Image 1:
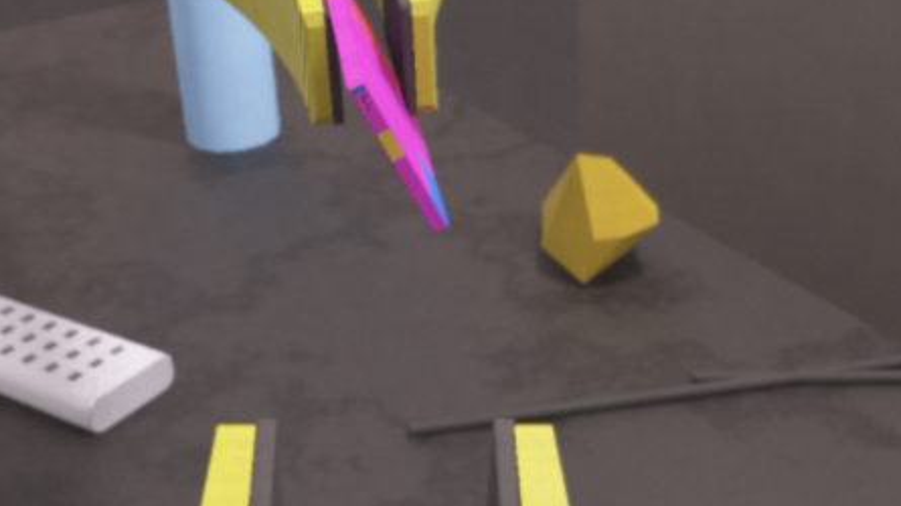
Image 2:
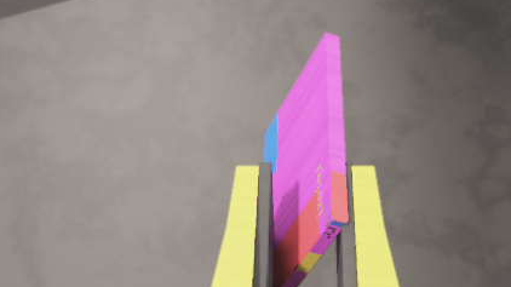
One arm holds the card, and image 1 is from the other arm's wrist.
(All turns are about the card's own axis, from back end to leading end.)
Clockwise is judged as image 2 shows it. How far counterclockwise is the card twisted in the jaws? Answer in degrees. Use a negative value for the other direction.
-22.9
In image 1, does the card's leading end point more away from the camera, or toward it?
toward
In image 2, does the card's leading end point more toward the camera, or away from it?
away
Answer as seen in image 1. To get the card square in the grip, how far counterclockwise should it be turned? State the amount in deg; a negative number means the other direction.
-22.9
